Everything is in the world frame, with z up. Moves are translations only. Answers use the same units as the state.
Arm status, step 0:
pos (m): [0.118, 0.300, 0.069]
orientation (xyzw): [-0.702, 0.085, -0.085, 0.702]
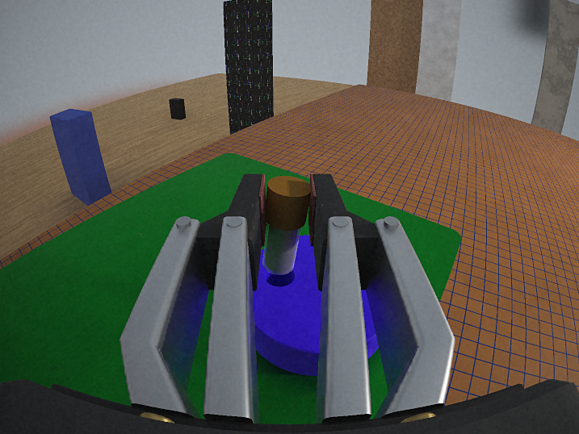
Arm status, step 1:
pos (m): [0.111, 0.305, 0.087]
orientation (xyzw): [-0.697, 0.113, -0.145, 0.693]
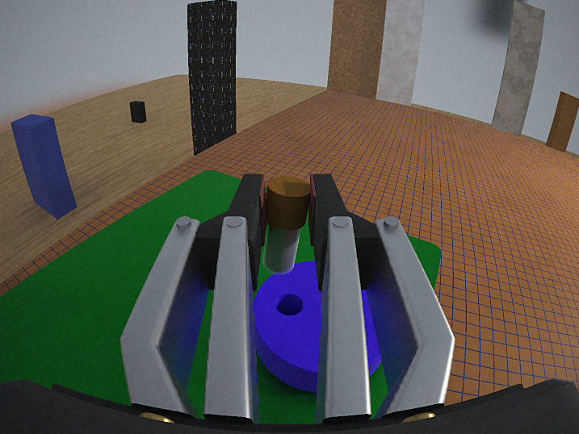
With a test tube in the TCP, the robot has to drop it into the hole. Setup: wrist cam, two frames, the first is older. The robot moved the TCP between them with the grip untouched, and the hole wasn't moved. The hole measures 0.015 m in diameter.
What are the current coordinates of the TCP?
[0.111, 0.305, 0.087]

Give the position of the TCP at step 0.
[0.118, 0.300, 0.069]
